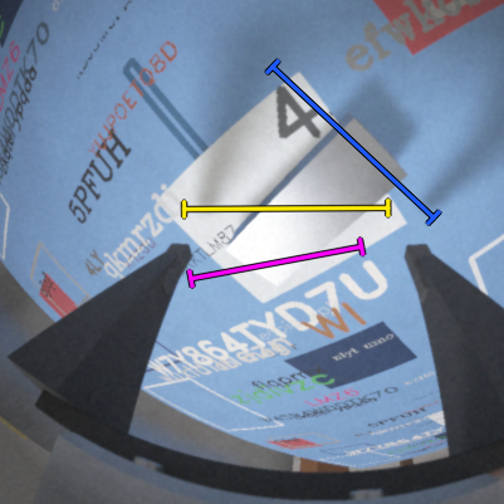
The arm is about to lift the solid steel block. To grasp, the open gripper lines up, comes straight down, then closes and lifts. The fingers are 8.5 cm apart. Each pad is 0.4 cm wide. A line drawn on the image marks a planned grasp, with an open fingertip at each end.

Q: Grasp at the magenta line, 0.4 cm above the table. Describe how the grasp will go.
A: A finger catches its edge, and pushes it aside.
